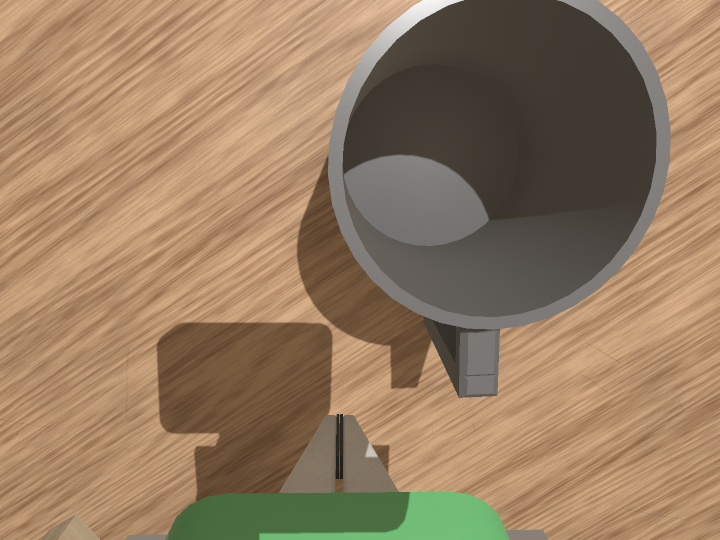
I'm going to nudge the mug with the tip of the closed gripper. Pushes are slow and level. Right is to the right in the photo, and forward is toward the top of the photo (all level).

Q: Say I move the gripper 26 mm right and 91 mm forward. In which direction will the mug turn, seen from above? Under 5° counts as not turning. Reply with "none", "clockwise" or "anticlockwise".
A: clockwise

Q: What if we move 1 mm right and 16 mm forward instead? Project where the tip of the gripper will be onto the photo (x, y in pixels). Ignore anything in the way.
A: [341, 379]

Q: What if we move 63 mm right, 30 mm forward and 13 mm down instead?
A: [523, 321]

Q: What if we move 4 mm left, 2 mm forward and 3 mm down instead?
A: [327, 413]

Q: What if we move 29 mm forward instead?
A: [338, 341]

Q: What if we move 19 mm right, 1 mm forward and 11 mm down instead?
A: [394, 405]

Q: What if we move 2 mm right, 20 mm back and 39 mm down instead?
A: [346, 416]

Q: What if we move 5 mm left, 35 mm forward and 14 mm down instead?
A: [325, 309]

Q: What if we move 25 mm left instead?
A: [264, 426]
